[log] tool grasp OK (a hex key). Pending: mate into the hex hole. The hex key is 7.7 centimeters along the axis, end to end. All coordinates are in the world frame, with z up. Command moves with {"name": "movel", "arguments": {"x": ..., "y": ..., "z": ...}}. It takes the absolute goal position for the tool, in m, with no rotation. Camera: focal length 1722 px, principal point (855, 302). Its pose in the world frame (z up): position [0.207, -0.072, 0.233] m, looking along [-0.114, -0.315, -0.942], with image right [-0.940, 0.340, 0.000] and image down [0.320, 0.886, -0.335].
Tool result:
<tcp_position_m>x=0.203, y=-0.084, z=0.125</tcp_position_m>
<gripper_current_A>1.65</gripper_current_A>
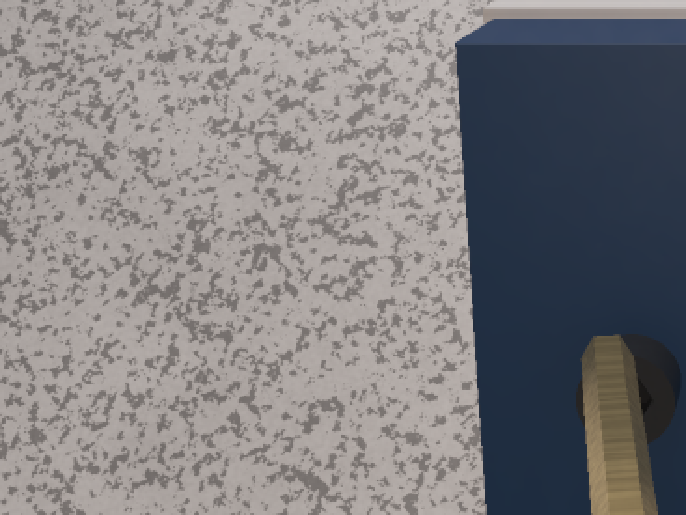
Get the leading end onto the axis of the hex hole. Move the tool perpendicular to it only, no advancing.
{"name": "movel", "arguments": {"x": 0.205, "y": -0.078, "z": 0.121}}
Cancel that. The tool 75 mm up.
{"name": "movel", "arguments": {"x": 0.203, "y": -0.084, "z": 0.200}}
